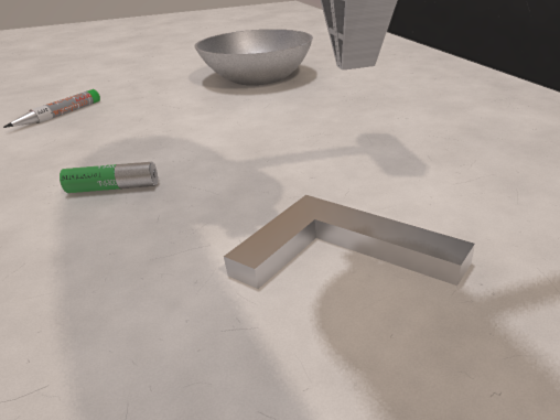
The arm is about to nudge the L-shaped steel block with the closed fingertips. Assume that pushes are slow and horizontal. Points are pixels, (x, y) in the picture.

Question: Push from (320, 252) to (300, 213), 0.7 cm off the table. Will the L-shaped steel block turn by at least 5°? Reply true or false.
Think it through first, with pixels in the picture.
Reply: In the picture, it goes mostly up.
The center of mass is at (340, 239).
The push's line passes left of the center of mass.
Pushing up, left of the center of mass, turns it clockwise.
Answer: true
